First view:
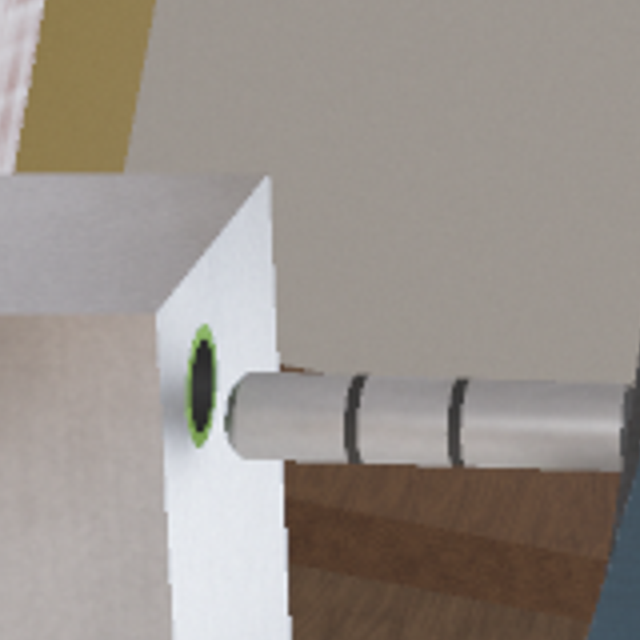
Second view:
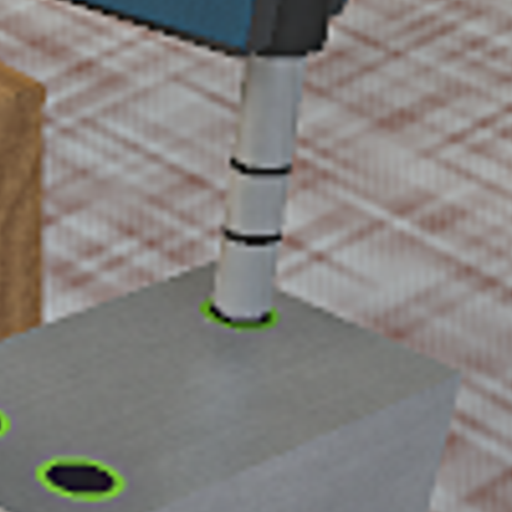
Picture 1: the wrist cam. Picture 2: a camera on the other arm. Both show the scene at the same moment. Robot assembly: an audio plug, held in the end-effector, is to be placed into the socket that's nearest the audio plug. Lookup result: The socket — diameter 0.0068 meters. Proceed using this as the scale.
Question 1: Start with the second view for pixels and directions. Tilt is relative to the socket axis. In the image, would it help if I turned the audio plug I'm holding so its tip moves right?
No

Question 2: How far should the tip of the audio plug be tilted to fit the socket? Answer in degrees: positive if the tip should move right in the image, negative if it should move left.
-3°

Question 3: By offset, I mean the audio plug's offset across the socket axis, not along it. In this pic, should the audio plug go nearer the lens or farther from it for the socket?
Farther

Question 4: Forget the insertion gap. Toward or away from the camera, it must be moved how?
Away from the camera

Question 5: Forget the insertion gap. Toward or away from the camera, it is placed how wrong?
Too much toward the camera
